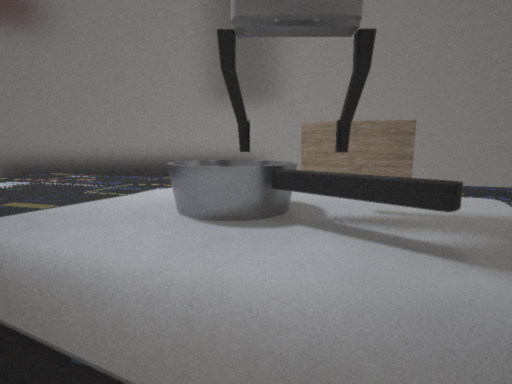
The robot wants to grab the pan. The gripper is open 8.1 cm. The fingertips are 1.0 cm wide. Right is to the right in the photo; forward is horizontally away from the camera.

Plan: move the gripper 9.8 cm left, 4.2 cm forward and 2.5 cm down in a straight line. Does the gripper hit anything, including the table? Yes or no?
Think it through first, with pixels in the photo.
Path of the gripper's tip: (293, 152) to (197, 174)
Height above the table: 5.4 cm to 2.9 cm
After 4.4 cm, a finger hits the pan at (291, 161).
Answer: Yes
